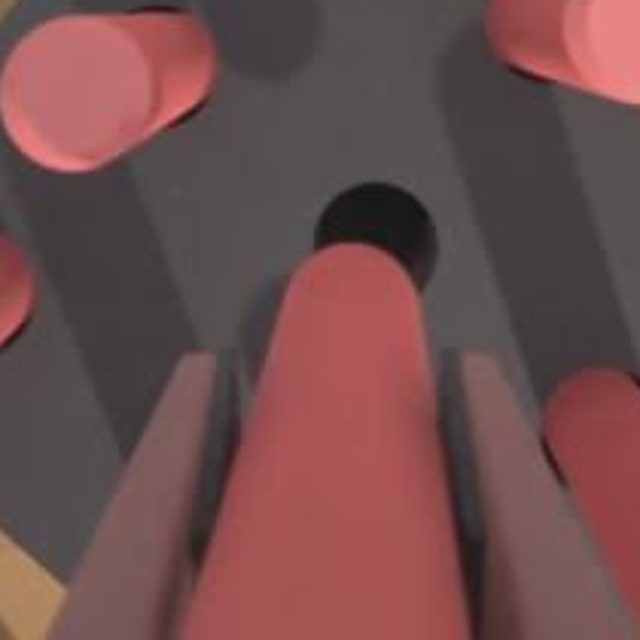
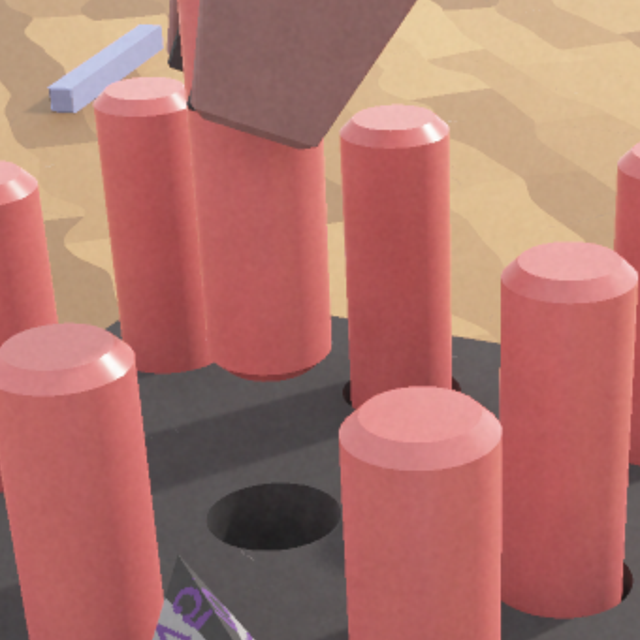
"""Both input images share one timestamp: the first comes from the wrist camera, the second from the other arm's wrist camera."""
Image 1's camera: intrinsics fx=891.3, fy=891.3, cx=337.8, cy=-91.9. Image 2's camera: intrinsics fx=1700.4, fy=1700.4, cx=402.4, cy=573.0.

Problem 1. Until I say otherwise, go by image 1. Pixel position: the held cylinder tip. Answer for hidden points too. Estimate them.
[351, 307]

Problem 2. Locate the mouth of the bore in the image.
[375, 246]

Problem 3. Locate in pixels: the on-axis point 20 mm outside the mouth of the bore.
[382, 292]

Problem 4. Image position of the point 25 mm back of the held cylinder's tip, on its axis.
[344, 408]

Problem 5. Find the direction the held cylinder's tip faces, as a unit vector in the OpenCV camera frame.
[0.04, 0.11, 0.99]

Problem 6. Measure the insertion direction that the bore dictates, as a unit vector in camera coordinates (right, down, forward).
[0.00, 0.11, 0.99]

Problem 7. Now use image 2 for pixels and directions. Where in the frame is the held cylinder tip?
[270, 359]

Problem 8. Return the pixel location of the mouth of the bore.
[273, 515]

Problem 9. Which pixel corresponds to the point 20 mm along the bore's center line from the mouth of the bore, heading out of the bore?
[263, 375]

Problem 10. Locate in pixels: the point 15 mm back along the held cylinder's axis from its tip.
[263, 242]

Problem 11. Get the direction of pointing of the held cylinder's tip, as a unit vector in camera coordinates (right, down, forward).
[0.01, 0.83, 0.56]

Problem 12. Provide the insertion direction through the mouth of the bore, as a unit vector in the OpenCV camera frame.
[0.02, 0.85, 0.53]

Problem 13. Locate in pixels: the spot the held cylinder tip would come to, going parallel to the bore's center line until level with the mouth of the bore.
[282, 529]

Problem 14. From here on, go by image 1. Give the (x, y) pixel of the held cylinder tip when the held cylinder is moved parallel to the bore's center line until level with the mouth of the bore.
[349, 250]

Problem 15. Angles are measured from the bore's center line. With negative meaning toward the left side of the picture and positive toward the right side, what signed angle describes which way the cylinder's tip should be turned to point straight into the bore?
-2°

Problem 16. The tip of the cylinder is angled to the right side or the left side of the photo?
It is angled to the right side.

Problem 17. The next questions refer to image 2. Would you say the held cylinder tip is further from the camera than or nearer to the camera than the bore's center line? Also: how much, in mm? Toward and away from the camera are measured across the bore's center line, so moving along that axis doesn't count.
3.5 mm nearer

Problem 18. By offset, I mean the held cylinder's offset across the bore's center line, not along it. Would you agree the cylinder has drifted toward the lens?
Yes
